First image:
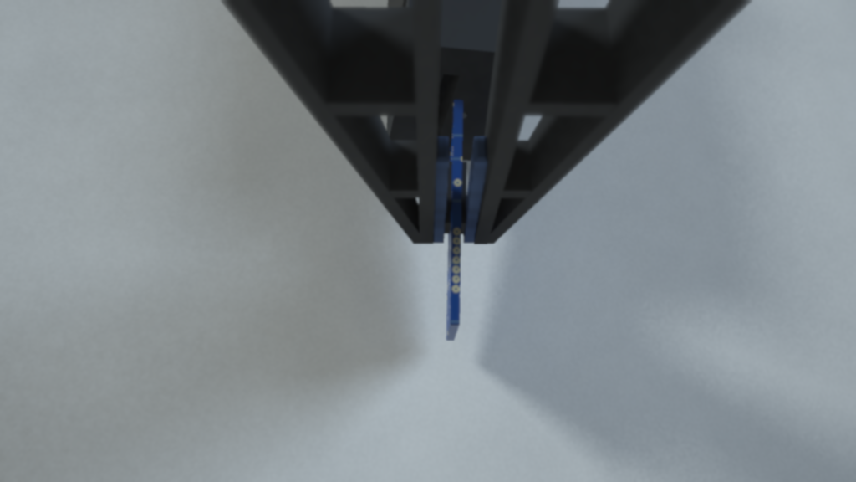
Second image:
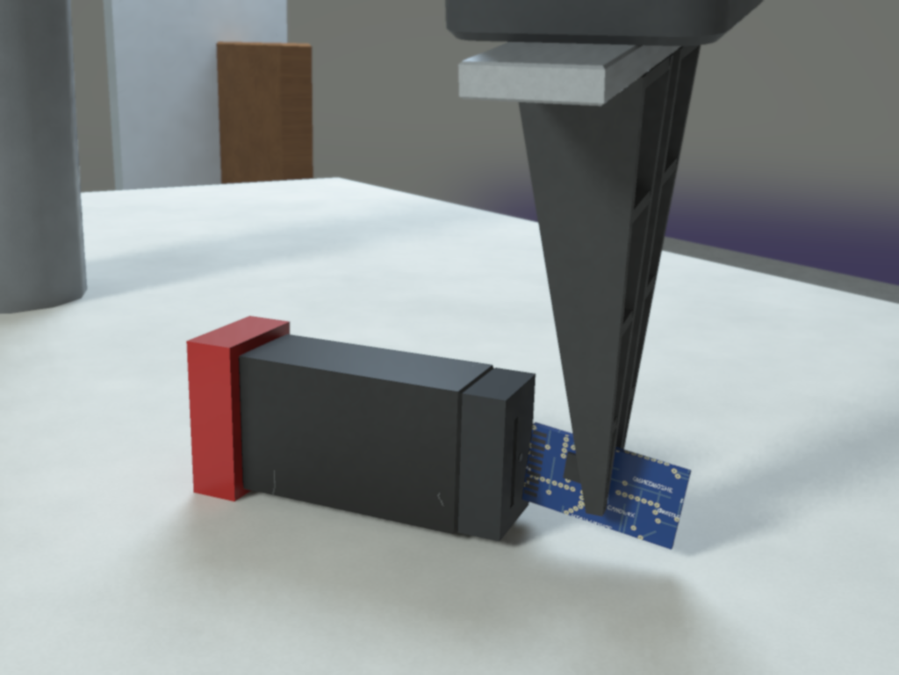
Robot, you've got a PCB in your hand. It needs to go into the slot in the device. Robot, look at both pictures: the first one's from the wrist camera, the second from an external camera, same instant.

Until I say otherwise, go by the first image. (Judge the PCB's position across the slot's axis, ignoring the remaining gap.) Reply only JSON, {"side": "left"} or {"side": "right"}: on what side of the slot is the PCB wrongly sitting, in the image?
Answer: {"side": "right"}
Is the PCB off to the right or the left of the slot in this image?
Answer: The right
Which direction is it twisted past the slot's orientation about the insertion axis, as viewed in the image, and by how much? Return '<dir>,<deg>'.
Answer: counterclockwise,9
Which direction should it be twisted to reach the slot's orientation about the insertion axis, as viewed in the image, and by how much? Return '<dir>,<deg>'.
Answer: clockwise,9
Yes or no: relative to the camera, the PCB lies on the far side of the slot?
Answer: Yes
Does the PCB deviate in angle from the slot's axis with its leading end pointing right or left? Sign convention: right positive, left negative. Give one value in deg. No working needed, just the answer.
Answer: 2
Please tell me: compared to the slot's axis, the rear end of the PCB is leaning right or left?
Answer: left
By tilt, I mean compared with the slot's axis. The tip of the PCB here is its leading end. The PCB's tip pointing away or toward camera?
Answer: toward
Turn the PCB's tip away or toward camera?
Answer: away
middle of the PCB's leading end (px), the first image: [455, 125]
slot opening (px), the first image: [439, 112]
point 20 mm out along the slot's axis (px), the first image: [440, 206]
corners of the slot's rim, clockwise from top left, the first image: [443, 74], [459, 75], [436, 144], [423, 143]
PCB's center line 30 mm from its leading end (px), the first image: [453, 280]
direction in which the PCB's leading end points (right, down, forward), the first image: [0.03, -0.97, 0.25]
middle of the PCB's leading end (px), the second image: [527, 461]
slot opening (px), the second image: [514, 462]
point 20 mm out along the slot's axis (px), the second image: [591, 477]
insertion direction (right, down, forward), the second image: [-0.92, -0.13, 0.36]
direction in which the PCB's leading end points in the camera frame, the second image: [-0.91, -0.26, 0.33]
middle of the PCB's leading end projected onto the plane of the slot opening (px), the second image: [518, 459]
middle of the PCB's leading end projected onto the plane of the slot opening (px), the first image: [455, 114]
